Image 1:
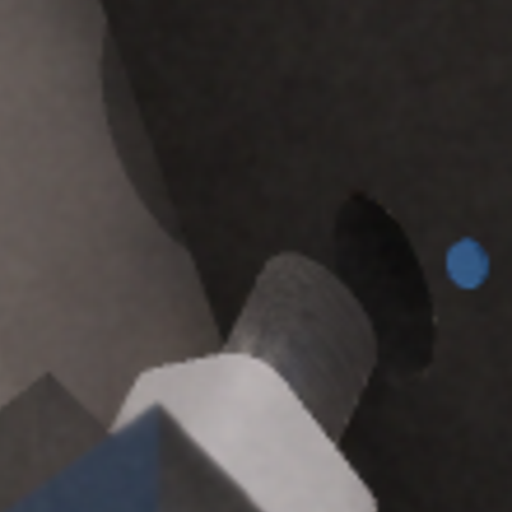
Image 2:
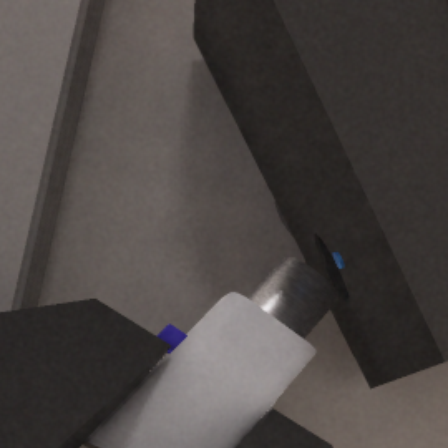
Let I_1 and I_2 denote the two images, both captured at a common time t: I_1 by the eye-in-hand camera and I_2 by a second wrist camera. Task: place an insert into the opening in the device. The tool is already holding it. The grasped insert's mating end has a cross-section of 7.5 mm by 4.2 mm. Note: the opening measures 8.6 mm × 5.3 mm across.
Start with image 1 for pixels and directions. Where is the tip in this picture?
(323, 310)
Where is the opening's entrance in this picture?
(377, 290)
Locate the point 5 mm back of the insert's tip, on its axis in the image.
(284, 391)
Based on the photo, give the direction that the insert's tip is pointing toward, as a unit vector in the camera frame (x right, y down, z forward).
[0.38, -0.81, 0.45]
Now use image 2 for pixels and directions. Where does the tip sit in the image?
(314, 276)
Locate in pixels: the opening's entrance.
(332, 269)
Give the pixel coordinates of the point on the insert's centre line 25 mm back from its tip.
(170, 435)
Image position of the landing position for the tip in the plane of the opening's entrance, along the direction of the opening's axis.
(329, 272)
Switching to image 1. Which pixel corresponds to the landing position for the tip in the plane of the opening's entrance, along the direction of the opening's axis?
(351, 298)
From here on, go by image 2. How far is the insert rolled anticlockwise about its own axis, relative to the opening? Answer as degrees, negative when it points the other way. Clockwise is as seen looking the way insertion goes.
-6
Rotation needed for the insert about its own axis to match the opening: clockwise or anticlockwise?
Anticlockwise
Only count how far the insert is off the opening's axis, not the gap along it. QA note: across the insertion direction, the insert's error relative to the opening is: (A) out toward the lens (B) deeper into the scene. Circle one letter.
B
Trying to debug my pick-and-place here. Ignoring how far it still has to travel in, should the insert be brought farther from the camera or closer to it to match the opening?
Closer
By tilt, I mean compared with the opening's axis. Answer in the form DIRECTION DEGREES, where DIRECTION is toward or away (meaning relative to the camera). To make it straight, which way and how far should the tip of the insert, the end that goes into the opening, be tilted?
toward 11
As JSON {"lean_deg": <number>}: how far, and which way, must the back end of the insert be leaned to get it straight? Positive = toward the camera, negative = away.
{"lean_deg": -11}
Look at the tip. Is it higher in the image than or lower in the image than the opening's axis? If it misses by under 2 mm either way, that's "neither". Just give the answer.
neither
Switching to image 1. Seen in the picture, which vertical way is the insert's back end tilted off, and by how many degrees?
Down, 30°
